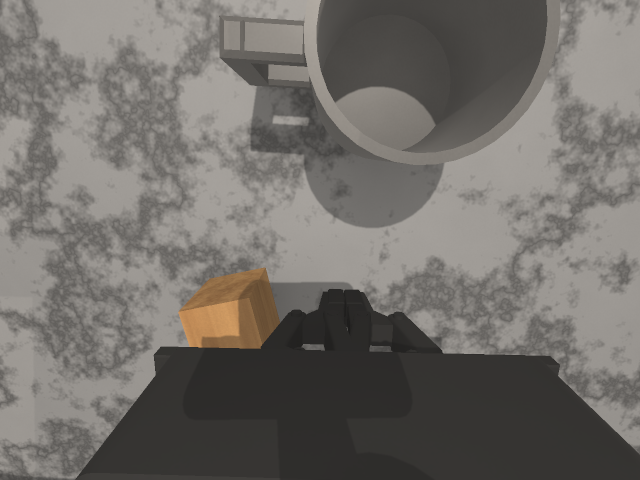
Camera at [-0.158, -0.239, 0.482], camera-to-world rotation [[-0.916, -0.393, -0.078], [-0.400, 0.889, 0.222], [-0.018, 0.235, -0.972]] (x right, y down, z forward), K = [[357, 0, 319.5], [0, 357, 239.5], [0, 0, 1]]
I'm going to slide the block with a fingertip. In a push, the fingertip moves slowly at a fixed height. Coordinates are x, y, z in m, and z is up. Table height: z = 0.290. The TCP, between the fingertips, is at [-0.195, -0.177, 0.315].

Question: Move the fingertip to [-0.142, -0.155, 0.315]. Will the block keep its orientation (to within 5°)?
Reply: No
